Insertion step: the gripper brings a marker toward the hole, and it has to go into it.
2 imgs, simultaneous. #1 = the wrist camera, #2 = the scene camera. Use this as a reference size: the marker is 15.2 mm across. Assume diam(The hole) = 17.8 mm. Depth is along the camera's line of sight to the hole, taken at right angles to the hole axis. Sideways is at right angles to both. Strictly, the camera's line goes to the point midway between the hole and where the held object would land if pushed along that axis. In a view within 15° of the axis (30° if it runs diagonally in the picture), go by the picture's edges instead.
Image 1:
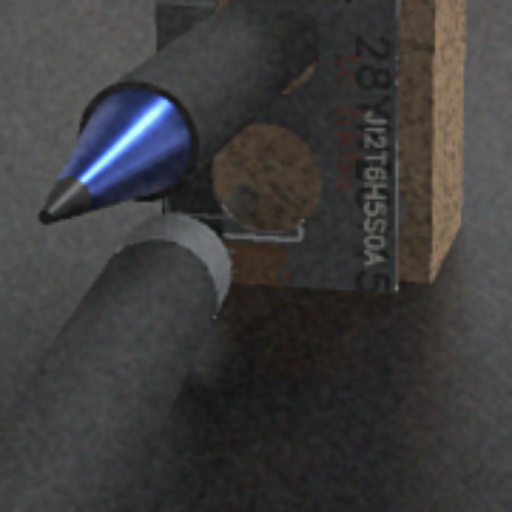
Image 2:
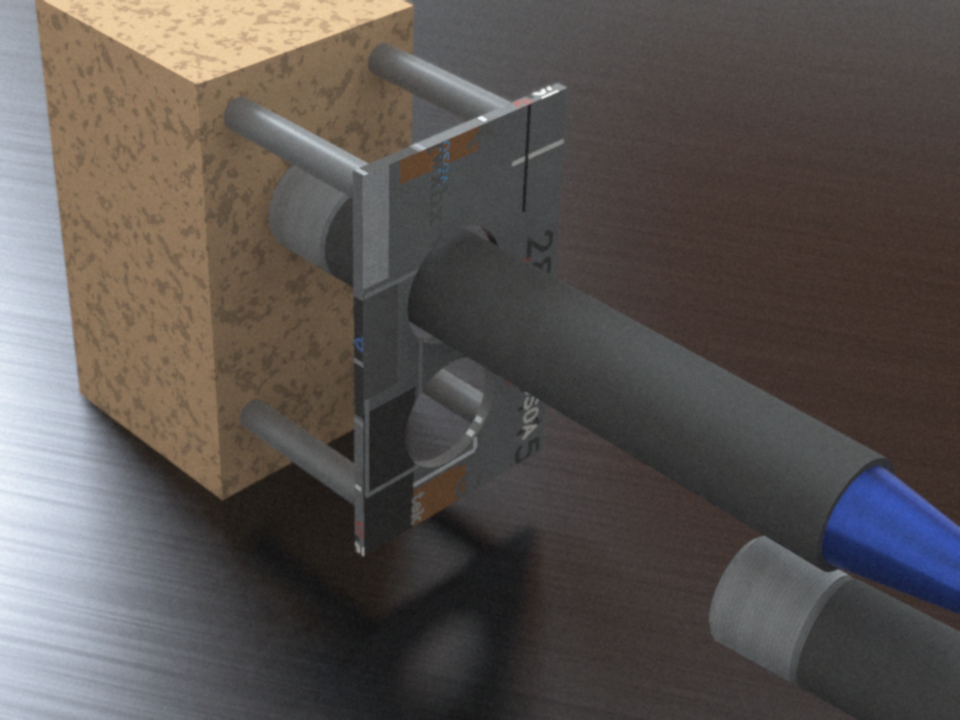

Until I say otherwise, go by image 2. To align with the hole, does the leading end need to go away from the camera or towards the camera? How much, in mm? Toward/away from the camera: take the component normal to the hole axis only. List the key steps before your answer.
Image 2: leading end at (738, 585), hole at (450, 412)
Image 1: leading end at (175, 267), hole at (265, 179)
Let g be the gap along the axis, d the offset away from image 2's camera, and s the offset downward in image 2
s ≈ -1.0 mm
In image 2 it looks 42.9 mm out along the axis: 0.82 g + 0.57 d = 42.9
In image 1 it looks -1.0 mm across the axis (right is positive): 1.0 d - 0.08 s = -1.0
Solving: g = 53.1 mm, d = -1.1 mm
Answer: away, 1.1 mm
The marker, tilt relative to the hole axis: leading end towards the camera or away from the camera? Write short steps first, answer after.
Leading end at (738, 585)
20 mm back along its center line: (876, 658)
If it were straight, that would be at (867, 666)
The difference has a component of 3.8 px away from the camera
At about 2.82 px/mm, that's 3.8 / 2.82 = 1.3 mm
Its tail end leans asin(1.3 / 20) = 4° that way, so its leading end points towards the camera
Answer: towards
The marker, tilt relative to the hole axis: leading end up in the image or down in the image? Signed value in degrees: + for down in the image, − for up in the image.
+4
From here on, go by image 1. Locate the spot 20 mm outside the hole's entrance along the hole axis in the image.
(235, 213)
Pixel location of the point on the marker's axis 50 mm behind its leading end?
(96, 401)
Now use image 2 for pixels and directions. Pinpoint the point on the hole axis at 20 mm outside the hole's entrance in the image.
(551, 476)
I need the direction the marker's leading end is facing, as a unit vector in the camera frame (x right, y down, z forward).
[-0.77, -0.39, 0.51]
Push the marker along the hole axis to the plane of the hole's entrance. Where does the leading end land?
(450, 404)
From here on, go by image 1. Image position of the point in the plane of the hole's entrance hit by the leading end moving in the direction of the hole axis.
(265, 170)
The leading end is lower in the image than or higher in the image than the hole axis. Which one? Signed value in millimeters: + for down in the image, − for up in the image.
-1.5
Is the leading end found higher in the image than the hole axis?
yes
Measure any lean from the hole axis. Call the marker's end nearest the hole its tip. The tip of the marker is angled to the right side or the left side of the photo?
It is angled to the left side.
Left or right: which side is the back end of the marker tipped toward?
Right
